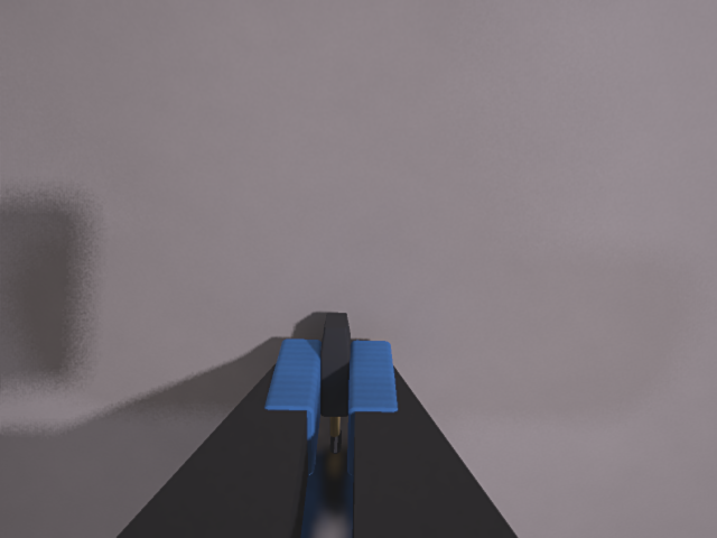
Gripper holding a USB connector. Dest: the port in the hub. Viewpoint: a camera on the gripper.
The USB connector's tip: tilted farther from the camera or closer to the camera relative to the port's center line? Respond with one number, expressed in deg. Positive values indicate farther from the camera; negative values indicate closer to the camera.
-5
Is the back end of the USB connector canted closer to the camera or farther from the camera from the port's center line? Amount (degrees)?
5° farther
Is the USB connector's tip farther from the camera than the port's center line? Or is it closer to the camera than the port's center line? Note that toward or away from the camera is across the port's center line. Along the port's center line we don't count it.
Farther
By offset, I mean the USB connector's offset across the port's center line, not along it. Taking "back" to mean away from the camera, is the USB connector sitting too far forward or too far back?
too far back
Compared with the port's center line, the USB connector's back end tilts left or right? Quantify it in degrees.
0°
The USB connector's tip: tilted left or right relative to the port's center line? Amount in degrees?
0°
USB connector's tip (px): (335, 426)
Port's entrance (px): (336, 440)
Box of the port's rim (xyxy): [329, 428, 341, 453]
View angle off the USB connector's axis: 51°
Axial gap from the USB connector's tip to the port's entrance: 3.1 mm
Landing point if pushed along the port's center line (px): (335, 435)
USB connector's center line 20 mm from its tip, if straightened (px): (335, 363)
